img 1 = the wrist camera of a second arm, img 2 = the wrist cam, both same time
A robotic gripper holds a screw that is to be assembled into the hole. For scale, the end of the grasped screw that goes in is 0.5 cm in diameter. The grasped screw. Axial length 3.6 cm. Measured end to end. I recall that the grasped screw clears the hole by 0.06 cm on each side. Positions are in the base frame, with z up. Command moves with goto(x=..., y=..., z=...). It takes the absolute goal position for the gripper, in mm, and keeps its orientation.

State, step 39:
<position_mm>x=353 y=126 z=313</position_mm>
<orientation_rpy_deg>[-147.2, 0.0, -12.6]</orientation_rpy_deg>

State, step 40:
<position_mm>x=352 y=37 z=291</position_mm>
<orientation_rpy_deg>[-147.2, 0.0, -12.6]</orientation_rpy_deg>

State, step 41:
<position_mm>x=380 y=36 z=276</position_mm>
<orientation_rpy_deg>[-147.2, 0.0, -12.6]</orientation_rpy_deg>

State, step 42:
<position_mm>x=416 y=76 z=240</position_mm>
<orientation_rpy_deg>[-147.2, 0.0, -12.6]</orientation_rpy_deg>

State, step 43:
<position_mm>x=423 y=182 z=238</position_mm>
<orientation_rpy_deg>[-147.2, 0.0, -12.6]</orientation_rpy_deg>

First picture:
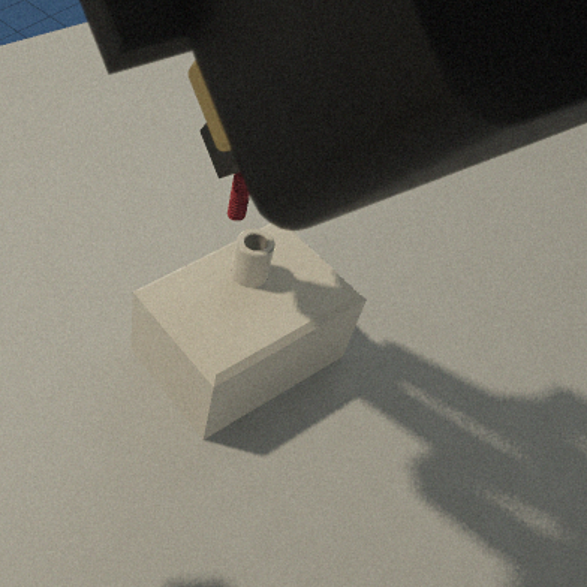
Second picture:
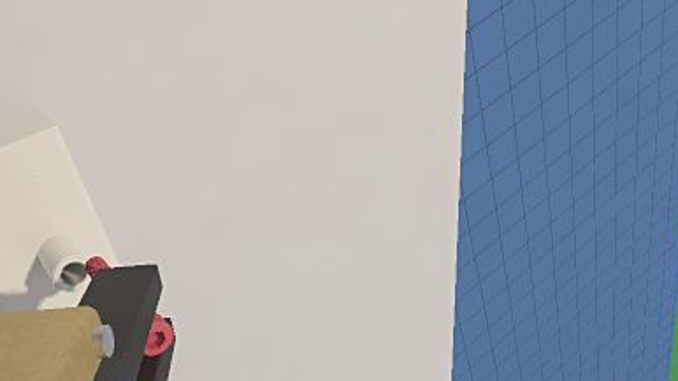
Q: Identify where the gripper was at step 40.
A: x=352 y=37 z=291
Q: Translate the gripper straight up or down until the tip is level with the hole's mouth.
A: goto(x=423, y=182, z=229)
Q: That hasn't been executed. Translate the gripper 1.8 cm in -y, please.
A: goto(x=423, y=164, z=238)
